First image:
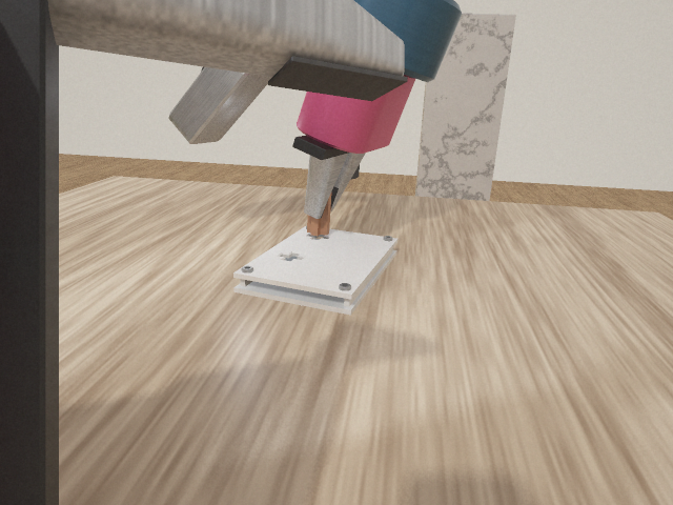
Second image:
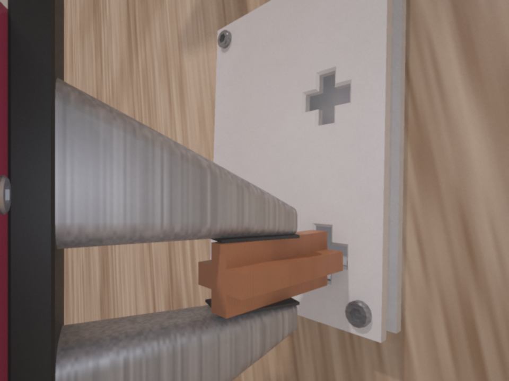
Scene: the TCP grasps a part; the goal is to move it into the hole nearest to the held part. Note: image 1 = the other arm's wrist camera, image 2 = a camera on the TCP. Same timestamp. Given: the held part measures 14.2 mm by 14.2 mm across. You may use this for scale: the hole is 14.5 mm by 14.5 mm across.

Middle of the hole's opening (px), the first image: [318, 236]
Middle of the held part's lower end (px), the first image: [318, 232]
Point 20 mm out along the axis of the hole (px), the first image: [319, 207]
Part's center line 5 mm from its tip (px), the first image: [318, 225]
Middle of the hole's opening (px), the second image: [321, 253]
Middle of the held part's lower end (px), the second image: [319, 257]
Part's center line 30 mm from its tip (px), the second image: [233, 276]
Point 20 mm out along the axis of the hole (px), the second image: [271, 260]
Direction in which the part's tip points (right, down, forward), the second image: [0.73, 0.00, 0.68]
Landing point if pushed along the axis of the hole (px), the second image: [323, 256]
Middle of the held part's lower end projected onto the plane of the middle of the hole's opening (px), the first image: [318, 235]

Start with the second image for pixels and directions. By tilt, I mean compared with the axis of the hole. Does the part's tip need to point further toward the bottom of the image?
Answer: Yes

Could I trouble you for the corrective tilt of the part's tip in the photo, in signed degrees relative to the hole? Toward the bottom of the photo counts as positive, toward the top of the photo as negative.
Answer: +2.0°

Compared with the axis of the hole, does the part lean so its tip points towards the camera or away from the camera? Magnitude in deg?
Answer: Towards, 1.4 deg

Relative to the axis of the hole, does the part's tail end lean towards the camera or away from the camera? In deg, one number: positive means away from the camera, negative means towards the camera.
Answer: 1.4
